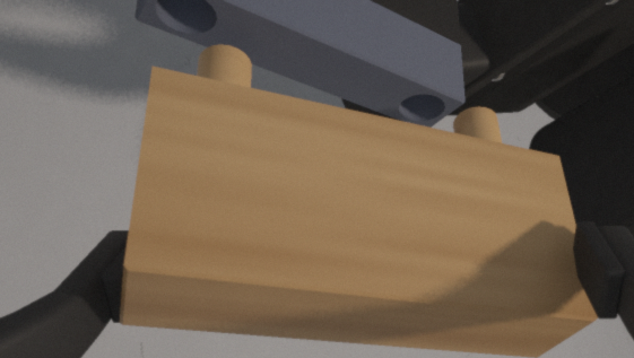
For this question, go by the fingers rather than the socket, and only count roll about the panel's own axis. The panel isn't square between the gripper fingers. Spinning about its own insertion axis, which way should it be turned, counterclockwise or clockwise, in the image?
counterclockwise
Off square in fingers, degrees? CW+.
+23°
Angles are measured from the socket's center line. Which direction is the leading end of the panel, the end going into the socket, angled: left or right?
left
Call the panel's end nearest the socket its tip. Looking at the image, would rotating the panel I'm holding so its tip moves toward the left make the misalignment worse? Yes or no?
Yes
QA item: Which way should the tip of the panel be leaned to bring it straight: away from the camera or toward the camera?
The tip should be leaned 9° toward the camera.
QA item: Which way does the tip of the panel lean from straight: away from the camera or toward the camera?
The tip leans 9° away from the camera.
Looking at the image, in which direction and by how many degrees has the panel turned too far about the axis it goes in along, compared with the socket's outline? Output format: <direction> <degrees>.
counterclockwise 13
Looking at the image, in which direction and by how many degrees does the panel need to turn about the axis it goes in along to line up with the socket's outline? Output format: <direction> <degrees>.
clockwise 13
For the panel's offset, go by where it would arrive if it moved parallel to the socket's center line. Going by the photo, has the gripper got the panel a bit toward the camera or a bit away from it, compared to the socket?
A bit away from the camera, 1.4 mm.
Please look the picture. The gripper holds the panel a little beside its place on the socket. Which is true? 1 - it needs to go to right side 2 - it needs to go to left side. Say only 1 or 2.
2
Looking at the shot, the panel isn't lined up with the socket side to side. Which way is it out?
Right
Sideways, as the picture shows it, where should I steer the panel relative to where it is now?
Further left
